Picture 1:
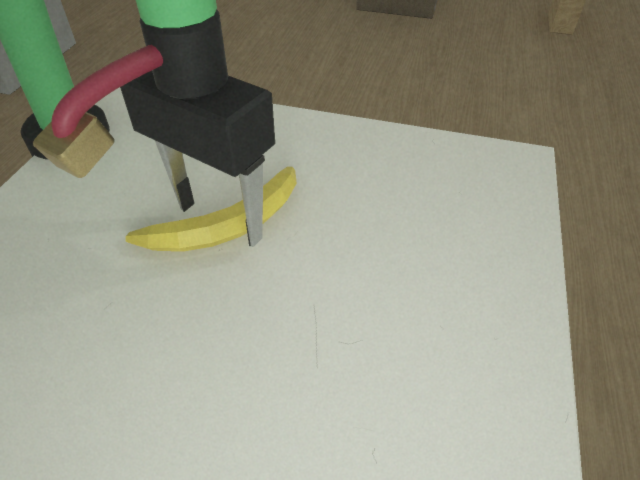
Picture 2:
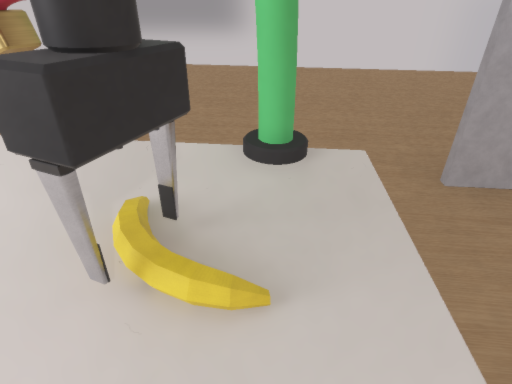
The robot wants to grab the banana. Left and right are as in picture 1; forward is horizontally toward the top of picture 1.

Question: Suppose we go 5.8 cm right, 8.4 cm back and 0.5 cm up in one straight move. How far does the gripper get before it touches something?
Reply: About 1.6 cm
